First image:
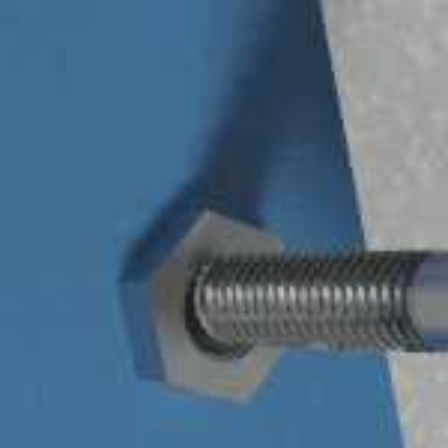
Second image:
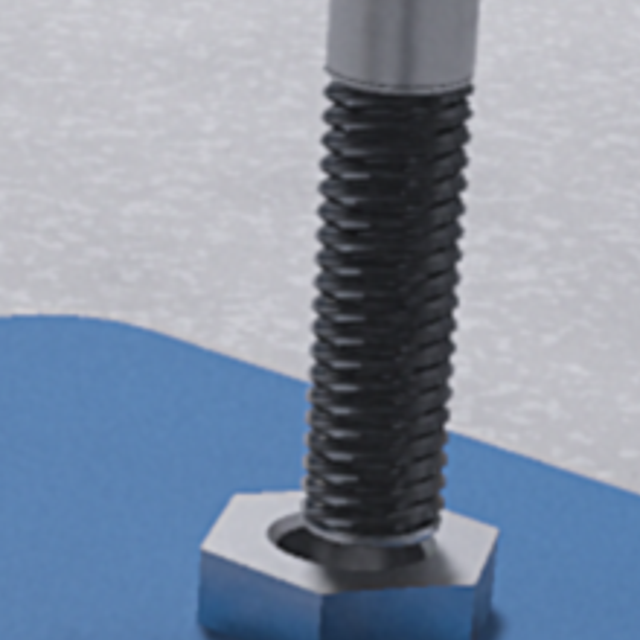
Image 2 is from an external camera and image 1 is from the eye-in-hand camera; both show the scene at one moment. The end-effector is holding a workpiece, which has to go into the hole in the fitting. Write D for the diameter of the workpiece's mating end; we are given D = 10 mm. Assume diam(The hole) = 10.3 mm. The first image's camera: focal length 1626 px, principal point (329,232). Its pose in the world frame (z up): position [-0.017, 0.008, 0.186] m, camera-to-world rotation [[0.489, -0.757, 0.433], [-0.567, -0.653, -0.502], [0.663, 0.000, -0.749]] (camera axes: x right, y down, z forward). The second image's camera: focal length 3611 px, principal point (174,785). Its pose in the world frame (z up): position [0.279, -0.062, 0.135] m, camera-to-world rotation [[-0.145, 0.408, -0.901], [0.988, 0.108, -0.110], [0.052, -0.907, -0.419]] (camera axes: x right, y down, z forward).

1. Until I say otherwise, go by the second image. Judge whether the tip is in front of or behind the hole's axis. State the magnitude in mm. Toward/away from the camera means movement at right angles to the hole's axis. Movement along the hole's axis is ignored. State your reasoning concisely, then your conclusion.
The second image: tip at (371,522), hole at (351,538)
The first image: tip at (228,298), hole at (226,307)
Let g be the gap along the axis, d the offset away from the second image's camera, and s the offset to the right in the second image
s ≈ 1.2 mm
In the second image it looks 1.2 mm out along the axis: 0.94 g + 0.35 d = 1.2
In the first image it looks -1.0 mm across the axis (down is positive): 0.84 d - 0.54 s = -1.0
Solving: g = 1.4 mm, d = -0.4 mm
=> in front, 0.4 mm
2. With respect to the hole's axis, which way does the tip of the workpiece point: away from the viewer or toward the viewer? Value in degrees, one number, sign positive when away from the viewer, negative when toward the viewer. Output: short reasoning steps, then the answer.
Tip at (371,522)
30 mm back along its center line: (398,91)
If it were straight, that would be at (406,87)
The difference has a component of 4.3 px toward the viewer
At about 3.72 px/mm, that's 4.3 / 3.72 = 1.2 mm
Its back end leans asin(1.2 / 30) = 2° that way, so its tip points away from the viewer
=> 2
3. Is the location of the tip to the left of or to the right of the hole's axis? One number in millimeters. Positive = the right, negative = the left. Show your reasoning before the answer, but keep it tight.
Tip at (371,522), hole at (351,538)
Gap along the axis ≈ 1.4 mm
Pushed straight in, it lands at (369,541)
Its miss has a component of 18.2 px to the right
Scale that way ≈ 14.65 px/mm
Offset = 18.2 / 14.65 = 1.2 mm
=> 1.2
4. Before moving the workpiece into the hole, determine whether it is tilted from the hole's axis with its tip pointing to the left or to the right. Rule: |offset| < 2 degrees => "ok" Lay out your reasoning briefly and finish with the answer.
Tip at (371,522)
30 mm back along its center line: (398,91)
If it were straight, that would be at (406,87)
The difference has a component of 7.0 px to the left
At about 15.52 px/mm, that's 7.0 / 15.52 = 0.5 mm
Its back end leans asin(0.5 / 30) = 1° that way, so its tip points to the right
=> ok
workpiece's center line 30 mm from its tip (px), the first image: (435,301)
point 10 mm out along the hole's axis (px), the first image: (285,311)
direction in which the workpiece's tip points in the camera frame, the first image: [-0.69, 0.02, 0.72]
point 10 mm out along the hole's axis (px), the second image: (362,399)
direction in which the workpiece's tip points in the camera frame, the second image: [-0.03, 0.89, 0.45]
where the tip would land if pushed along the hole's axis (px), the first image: (220,298)
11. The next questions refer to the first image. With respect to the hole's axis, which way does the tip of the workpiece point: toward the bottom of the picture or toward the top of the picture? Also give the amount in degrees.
down, 1 degree
